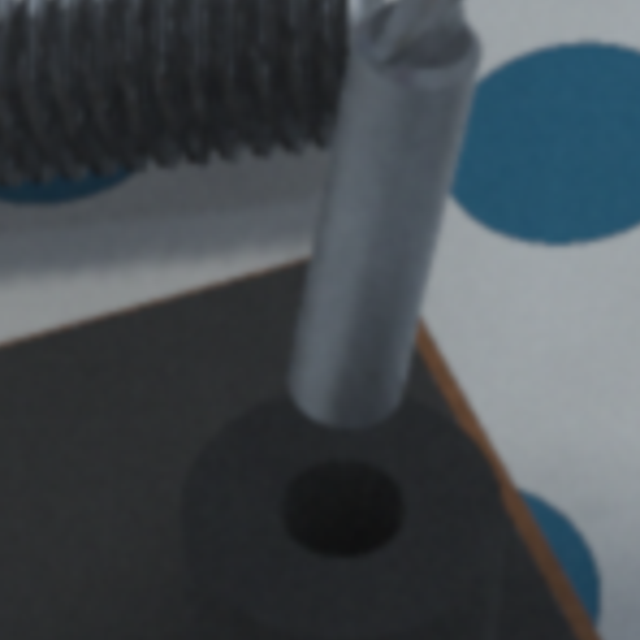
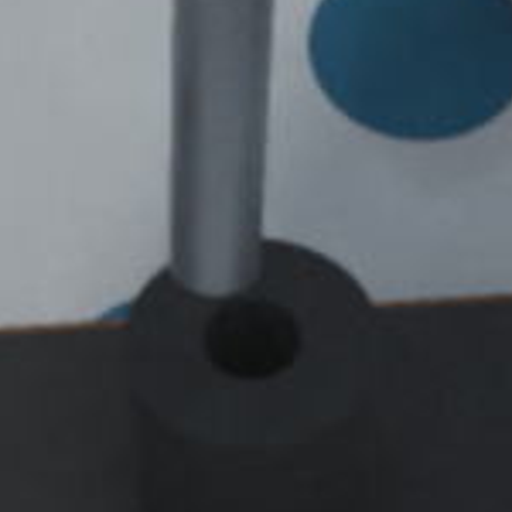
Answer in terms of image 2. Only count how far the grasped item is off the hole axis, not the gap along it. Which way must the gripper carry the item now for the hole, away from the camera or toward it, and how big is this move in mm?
Toward the camera, 1.0 mm.
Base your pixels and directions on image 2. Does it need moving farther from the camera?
No.
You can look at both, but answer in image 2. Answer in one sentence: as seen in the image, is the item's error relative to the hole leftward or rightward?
Its error is leftward.
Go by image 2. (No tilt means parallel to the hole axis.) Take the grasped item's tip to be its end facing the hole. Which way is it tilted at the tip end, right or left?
left
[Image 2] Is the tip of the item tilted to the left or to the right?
The tip is tilted to the left.
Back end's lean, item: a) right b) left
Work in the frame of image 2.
a
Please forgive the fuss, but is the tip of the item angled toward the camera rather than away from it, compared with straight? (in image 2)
Yes
